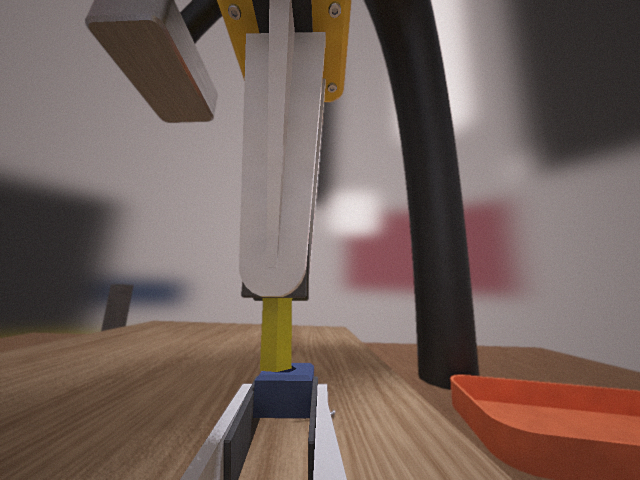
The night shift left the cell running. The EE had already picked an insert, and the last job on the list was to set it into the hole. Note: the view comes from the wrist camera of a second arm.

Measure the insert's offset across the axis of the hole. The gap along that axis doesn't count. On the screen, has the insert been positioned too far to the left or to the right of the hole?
It has been positioned too far to the left.
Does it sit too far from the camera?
No.
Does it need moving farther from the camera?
Yes.
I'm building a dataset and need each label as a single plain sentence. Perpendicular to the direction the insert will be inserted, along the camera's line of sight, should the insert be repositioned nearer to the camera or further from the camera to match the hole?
It should be repositioned further from the camera.
